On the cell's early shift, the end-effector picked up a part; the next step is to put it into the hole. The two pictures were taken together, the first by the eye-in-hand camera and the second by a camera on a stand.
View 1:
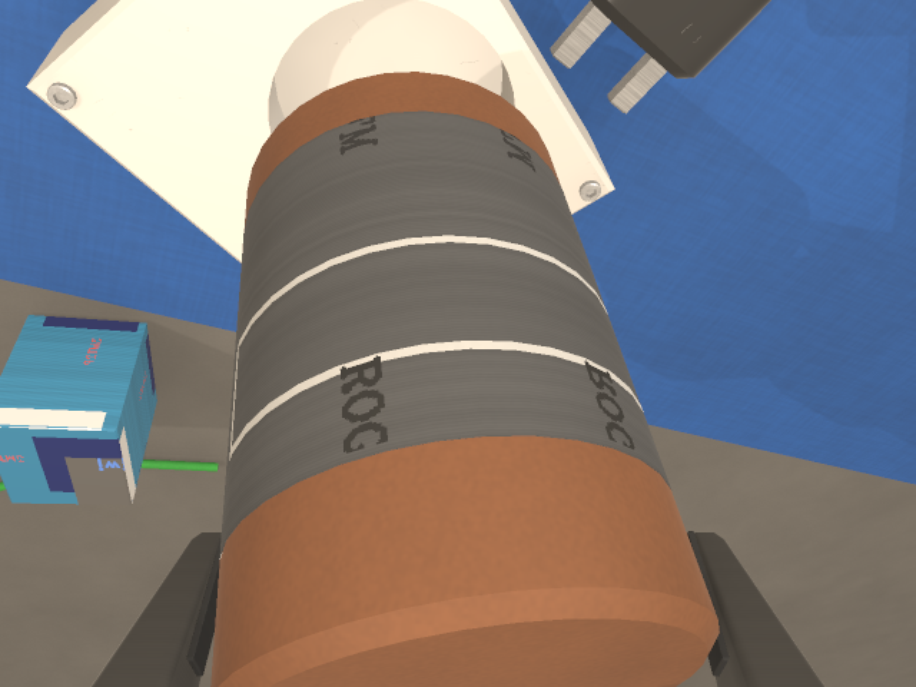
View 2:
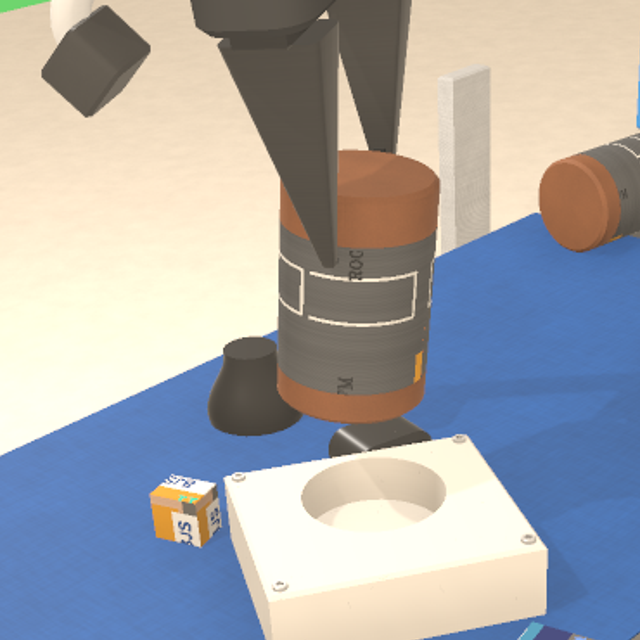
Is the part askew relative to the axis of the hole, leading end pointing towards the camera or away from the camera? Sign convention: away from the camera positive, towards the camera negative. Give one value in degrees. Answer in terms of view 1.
-5
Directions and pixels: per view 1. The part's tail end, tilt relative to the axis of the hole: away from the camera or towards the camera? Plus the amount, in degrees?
5° away
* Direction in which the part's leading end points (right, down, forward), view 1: [-0.14, -0.77, 0.63]
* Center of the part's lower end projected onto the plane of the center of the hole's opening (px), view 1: (393, 96)
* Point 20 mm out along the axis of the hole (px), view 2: (371, 449)
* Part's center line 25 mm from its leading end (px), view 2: (353, 332)
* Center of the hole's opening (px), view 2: (373, 493)
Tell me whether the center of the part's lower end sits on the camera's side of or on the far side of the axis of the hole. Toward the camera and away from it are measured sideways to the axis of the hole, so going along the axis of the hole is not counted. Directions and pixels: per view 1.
Camera's side
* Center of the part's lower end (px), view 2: (350, 392)
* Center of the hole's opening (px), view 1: (394, 125)
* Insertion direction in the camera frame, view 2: [0.06, 0.85, 0.53]
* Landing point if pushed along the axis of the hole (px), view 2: (356, 490)
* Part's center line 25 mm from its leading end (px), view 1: (417, 302)
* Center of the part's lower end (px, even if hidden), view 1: (404, 206)
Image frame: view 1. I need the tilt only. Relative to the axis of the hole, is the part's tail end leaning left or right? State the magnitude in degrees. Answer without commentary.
2° right
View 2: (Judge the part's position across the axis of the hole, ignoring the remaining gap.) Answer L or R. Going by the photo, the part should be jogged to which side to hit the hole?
R
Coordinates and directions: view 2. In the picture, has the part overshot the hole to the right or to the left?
It has overshot to the left.
